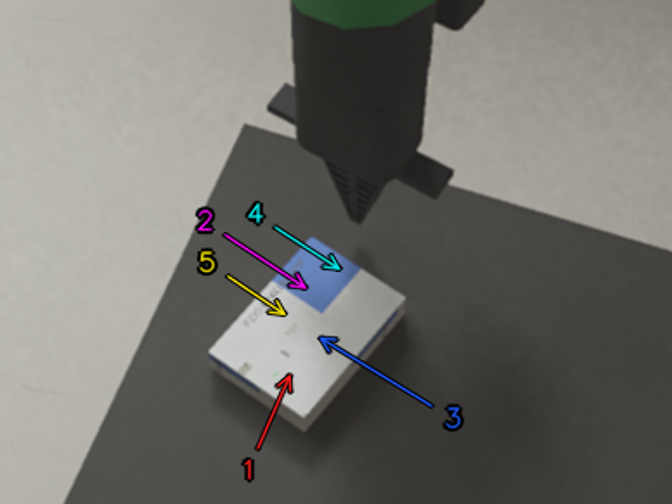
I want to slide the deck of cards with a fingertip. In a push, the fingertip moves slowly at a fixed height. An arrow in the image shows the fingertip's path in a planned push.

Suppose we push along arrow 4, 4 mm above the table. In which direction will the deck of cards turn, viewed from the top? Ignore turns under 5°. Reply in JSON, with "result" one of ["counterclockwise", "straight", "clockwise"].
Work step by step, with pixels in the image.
The push goes from (275, 227) to (338, 268).
In the image, it goes mostly right.
The center of mass is at (308, 332).
The push's line passes above the center of mass.
Pushing right, above the center of mass, turns it clockwise.
Answer: {"result": "clockwise"}
